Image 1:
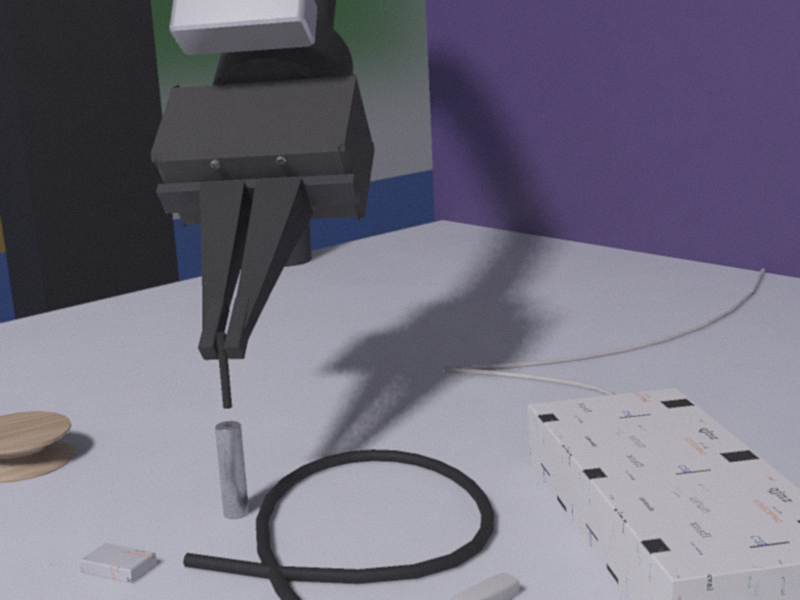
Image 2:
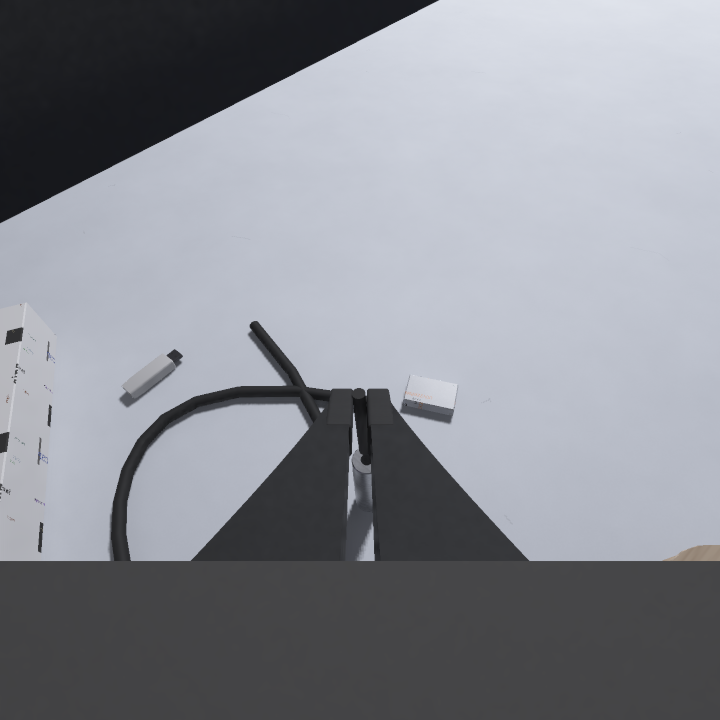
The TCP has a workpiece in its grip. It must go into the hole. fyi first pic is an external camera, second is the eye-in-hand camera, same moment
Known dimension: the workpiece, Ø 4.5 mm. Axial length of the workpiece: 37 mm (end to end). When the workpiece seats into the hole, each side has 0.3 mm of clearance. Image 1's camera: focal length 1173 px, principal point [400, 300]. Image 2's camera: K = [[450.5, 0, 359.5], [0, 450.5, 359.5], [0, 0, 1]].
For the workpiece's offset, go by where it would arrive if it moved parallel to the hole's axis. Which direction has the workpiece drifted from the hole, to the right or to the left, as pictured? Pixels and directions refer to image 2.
It has drifted to the left.
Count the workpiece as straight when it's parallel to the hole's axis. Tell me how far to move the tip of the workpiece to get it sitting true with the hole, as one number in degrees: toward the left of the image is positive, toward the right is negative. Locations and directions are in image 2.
2°
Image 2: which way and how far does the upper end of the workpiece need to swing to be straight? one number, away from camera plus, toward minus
-4°
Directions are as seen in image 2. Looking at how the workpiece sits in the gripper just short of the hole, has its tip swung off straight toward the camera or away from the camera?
Its tip has swung 4° toward the camera.
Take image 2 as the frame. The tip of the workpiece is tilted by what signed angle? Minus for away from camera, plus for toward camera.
+4°
